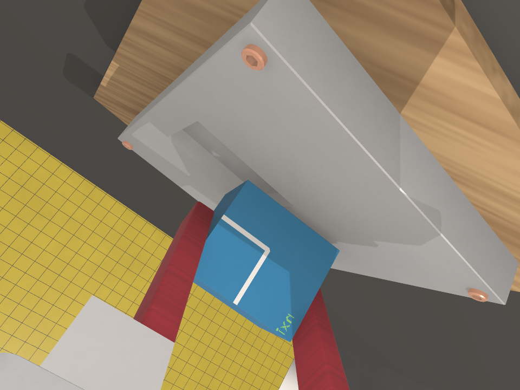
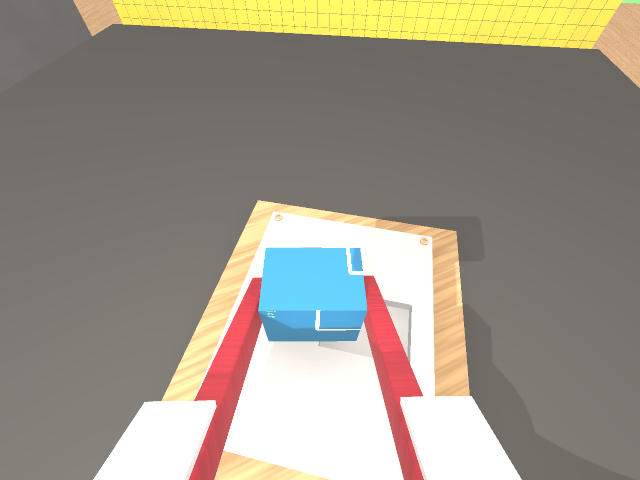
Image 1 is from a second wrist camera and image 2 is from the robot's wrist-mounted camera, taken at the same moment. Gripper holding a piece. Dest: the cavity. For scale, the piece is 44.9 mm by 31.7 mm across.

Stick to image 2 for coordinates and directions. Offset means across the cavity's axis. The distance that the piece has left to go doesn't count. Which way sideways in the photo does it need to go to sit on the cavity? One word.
right
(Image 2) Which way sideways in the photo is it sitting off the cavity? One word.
left
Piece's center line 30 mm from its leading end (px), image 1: (239, 283)
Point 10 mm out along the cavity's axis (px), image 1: (213, 191)
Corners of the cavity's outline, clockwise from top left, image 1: (166, 137), (197, 120), (293, 206), (249, 206)
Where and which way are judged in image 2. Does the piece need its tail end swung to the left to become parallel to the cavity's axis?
Yes
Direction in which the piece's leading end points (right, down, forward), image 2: [-0.03, 0.60, 0.80]
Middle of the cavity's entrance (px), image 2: (367, 324)
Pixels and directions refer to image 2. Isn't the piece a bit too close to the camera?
No
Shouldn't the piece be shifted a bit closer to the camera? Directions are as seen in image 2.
Yes
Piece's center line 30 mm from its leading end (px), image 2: (313, 285)
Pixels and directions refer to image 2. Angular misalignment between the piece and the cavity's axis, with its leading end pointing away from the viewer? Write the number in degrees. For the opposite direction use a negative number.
0.1
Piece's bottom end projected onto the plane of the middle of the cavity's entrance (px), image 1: (281, 216)
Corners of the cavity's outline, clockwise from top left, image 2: (330, 289), (411, 304), (410, 365), (318, 345)
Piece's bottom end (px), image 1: (278, 220)
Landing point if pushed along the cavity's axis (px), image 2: (312, 313)
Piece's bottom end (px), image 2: (312, 312)
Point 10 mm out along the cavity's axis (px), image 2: (369, 317)
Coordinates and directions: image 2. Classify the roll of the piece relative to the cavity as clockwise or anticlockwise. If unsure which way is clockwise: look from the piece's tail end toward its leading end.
Anticlockwise
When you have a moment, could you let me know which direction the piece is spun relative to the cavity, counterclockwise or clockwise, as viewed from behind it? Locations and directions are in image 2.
Counterclockwise
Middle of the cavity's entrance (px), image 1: (228, 170)
